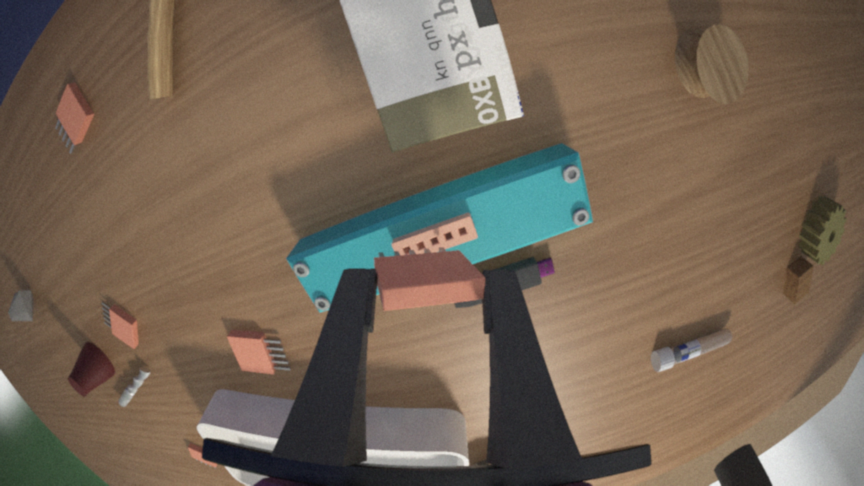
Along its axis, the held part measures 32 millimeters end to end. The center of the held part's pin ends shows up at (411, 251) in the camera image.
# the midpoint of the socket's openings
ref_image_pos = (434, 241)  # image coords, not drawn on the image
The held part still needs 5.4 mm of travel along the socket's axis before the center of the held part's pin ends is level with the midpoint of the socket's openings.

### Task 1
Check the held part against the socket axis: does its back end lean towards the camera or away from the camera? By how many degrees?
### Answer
8° towards
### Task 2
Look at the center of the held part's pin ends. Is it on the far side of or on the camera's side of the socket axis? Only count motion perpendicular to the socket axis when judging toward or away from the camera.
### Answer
Far side
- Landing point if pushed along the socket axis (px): (412, 244)
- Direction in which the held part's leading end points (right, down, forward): [-0.22, -0.30, 0.93]
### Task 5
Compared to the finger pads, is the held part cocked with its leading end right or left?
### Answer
Left
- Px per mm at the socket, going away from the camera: 2.6
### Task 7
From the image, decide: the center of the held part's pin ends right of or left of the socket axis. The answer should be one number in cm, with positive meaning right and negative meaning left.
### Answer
-0.76
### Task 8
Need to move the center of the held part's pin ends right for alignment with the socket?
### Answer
Yes
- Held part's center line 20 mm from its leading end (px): (424, 275)
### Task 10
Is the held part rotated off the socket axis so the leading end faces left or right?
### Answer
Left
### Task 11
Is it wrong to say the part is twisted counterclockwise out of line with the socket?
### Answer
Yes
